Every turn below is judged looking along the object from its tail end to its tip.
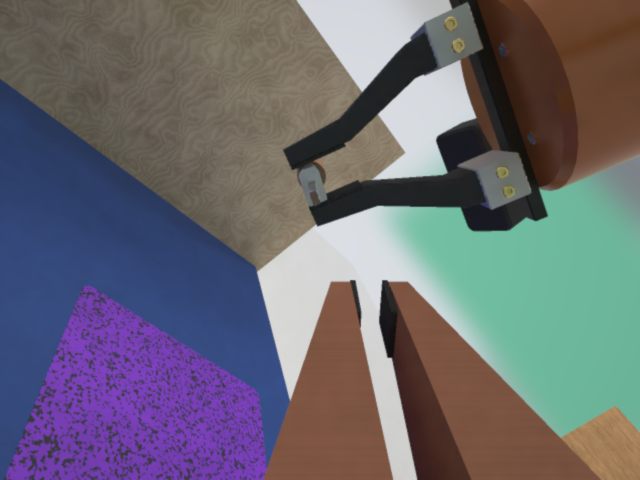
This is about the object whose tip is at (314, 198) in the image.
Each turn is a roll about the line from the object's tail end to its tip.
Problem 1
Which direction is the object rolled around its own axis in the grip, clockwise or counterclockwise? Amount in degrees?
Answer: 7 degrees counterclockwise
